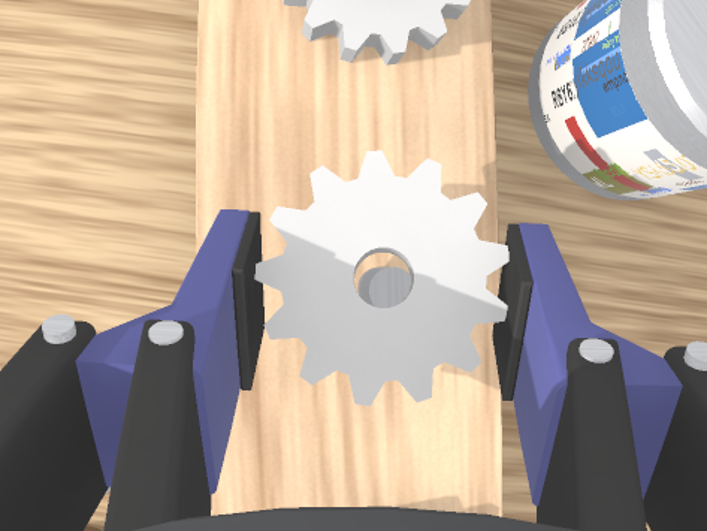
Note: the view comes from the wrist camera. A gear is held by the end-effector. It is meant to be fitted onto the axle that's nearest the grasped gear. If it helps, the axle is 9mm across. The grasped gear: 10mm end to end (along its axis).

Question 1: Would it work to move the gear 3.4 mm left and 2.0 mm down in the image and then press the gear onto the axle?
Not yet. That move goes the wrong way. Tilt the gear's rear end 7 deg right and 3 deg down in the image, pivoting on its leading end. Move the gear 3.4 mm right and 2.0 mm down in the image. Then guide it straight on.
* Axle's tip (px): (392, 290)
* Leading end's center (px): (382, 280)
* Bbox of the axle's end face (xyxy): [369, 266, 415, 314]
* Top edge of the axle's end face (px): (392, 266)
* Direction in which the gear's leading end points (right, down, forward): [-0.07, 0.06, 1.00]
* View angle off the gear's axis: 3 deg
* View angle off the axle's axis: 9 deg
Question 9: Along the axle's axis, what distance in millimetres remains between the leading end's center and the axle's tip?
Hard to tell when looking along the axis: probably 1 to 17 mm. A look from the side would help.
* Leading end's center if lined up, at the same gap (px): (401, 291)
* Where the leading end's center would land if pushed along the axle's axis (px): (374, 280)
